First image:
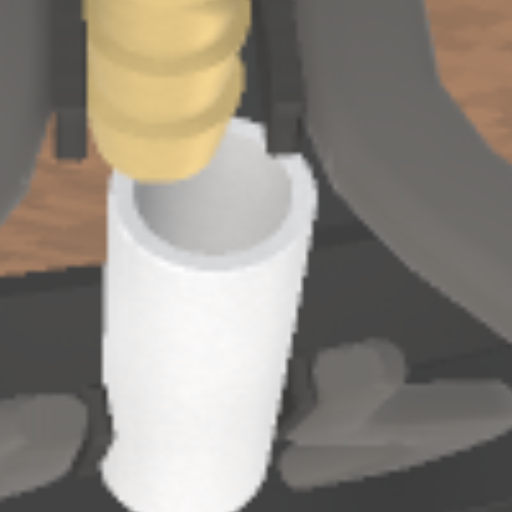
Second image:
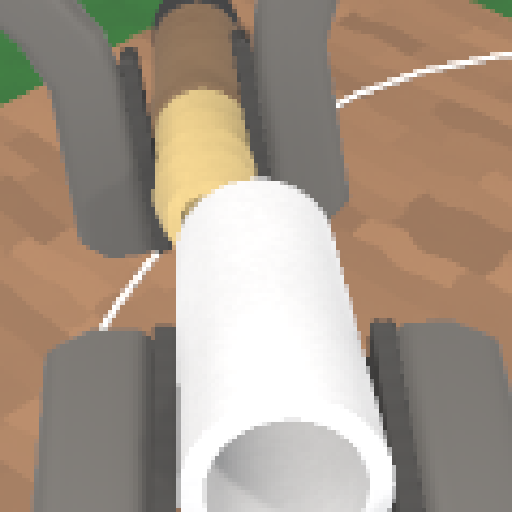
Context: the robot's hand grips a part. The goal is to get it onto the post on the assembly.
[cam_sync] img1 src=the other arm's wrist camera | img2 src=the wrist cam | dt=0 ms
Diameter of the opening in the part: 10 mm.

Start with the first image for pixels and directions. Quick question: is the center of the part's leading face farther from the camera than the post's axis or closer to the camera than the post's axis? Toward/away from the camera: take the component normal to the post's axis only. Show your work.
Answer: The first image: leading end at (213,191), post at (157,133)
The second image: leading end at (255,250), post at (207,220)
Let g be the gap along the axis, d the offset away from the first image's camera, and s the offset to the right in the first image
s ≈ 3.7 mm
In the first image it looks 3.6 mm out along the axis: 0.6 g - 0.8 d + 0.02 s = 3.6
In the second image it looks 2.8 mm out along the axis: 0.37 g + 0.9 d - 0.21 s = 2.8
Solving: g = 7.2 mm, d = 1.0 mm
So: farther
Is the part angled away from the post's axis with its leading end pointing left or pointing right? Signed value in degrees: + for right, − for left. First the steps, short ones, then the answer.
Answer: Leading end at (213,191)
30 mm back along its center line: (188,410)
If it were straight, that would be at (188,410)
The difference has a component of 0.0 px left
At about 13.52 px/mm, that's 0.0 / 13.52 = 0.0 mm
Its rear end leans asin(0.0 / 30) = 0° that way
So: 0
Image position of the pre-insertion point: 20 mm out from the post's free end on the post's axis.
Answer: (146,303)
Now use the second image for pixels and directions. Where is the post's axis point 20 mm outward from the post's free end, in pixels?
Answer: (213,318)
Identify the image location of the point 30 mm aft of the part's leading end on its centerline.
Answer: (278,428)
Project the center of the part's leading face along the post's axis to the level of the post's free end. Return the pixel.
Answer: (251,219)
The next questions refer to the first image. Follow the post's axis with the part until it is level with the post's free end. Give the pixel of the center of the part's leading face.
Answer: (219,125)
